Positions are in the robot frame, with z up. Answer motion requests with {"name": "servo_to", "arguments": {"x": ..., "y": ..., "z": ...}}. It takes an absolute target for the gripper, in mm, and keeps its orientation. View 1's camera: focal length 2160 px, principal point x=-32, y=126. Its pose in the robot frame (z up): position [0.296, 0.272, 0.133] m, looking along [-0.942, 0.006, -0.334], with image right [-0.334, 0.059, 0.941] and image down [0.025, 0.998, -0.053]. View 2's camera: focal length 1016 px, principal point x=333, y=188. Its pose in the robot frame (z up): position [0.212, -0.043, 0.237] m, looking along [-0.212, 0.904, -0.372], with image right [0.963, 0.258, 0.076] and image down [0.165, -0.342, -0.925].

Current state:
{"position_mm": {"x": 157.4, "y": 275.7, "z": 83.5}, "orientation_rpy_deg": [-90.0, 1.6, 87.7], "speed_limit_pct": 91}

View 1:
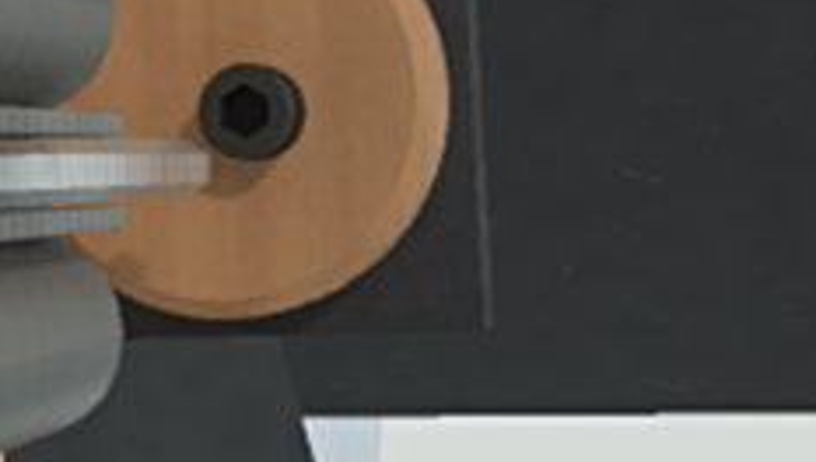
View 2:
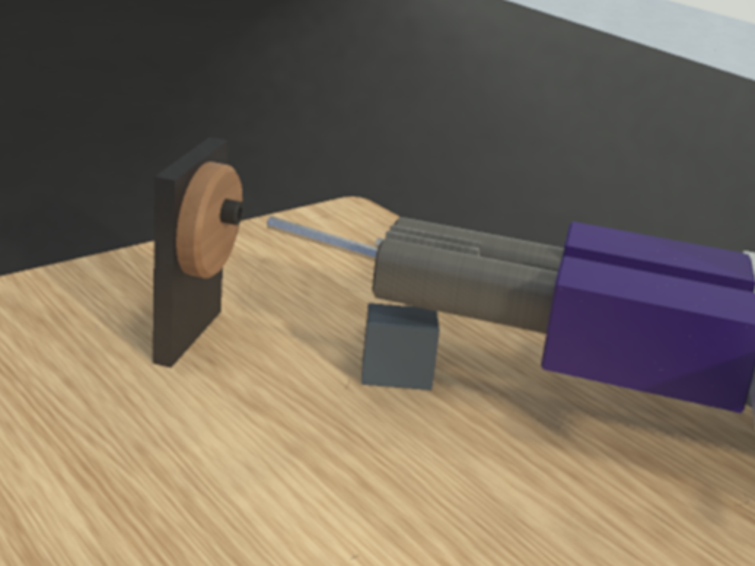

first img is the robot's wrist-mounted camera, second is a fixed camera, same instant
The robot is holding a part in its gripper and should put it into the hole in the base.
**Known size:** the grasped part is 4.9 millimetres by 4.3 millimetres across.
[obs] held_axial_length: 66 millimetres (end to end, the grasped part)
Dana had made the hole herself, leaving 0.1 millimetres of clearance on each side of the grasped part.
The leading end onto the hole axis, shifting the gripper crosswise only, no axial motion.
{"name": "servo_to", "arguments": {"x": 157.2, "y": 270.8, "z": 86.9}}
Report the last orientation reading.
[-90.0, 1.6, 87.7]
